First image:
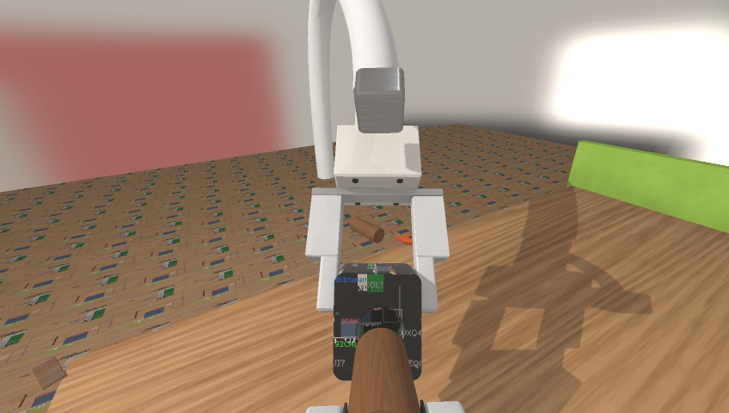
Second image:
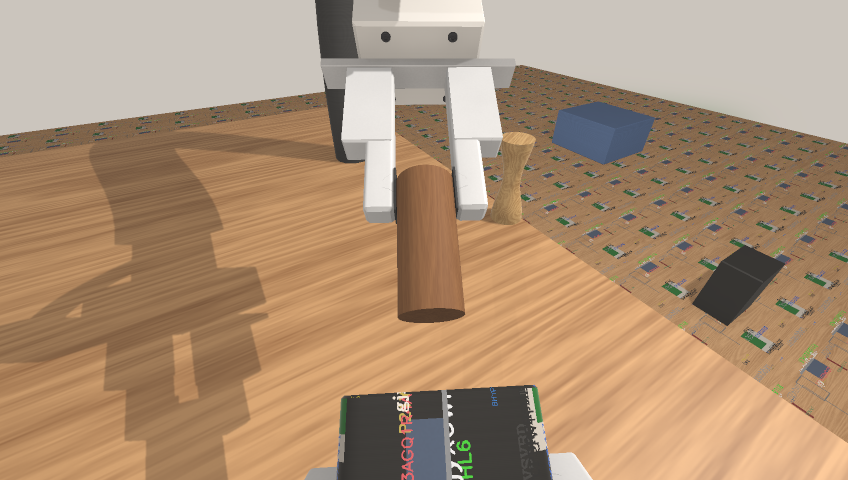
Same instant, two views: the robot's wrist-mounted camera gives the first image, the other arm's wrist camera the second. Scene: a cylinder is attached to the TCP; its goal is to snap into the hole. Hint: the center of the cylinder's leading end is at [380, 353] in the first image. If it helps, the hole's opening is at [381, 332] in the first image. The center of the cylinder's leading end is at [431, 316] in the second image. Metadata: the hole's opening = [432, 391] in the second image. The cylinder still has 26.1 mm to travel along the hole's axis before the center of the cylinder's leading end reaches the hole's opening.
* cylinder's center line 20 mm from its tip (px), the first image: [381, 375]
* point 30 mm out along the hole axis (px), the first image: [382, 356]
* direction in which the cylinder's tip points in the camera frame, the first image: [0.00, 0.04, 1.00]
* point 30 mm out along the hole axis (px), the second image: [428, 305]
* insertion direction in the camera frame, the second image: [0.05, 0.90, -0.42]
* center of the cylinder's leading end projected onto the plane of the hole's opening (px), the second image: [435, 390]
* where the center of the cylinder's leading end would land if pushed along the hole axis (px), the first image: [379, 332]
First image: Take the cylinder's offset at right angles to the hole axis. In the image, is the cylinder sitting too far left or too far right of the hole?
Left
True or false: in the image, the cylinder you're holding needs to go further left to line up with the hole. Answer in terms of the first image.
False
